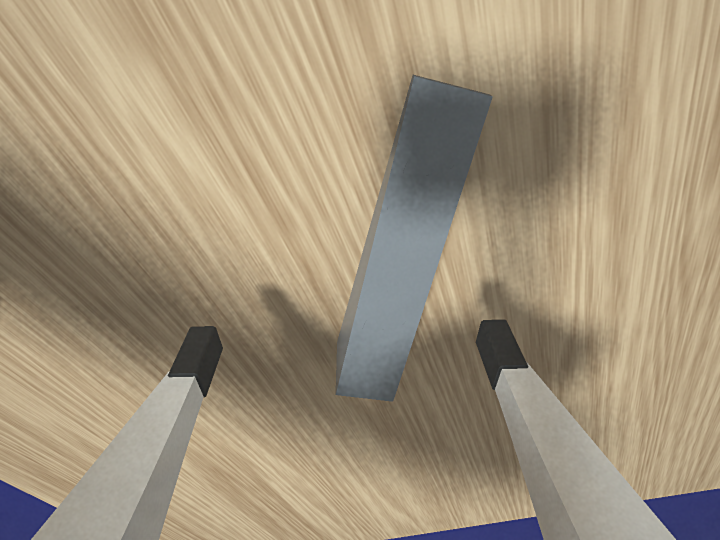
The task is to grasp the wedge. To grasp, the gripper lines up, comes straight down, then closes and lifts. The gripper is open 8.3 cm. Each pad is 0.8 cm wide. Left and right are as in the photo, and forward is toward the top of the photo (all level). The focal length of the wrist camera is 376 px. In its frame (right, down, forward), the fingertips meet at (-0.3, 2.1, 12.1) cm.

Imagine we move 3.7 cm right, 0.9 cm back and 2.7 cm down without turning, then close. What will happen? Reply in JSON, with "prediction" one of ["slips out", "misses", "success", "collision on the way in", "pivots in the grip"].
{"prediction": "success"}

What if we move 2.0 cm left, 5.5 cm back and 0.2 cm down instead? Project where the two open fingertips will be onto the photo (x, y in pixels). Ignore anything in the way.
(200, 427) and (402, 422)

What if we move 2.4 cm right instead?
(296, 336) and (551, 330)

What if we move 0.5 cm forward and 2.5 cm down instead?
(235, 276) and (461, 271)

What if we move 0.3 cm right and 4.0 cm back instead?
(252, 409) and (466, 403)

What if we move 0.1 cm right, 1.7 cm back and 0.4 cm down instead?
(237, 363) and (469, 357)

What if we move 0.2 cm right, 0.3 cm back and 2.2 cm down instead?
(244, 299) and (465, 294)

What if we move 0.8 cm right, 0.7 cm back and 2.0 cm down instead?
(261, 311) and (481, 306)
